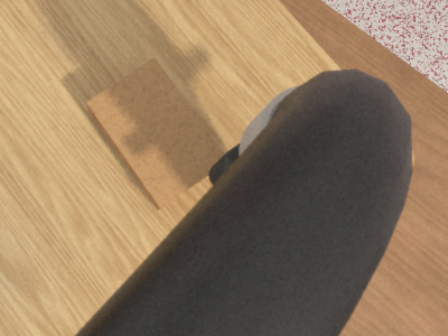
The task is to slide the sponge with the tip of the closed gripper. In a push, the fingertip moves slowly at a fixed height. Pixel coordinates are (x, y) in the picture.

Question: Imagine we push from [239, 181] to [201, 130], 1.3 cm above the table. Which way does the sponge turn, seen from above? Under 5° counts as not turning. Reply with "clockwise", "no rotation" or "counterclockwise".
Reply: counterclockwise

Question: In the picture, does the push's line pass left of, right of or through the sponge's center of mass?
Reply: Right of it

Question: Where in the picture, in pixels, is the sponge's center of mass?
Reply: [156, 134]

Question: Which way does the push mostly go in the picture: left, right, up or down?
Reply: up
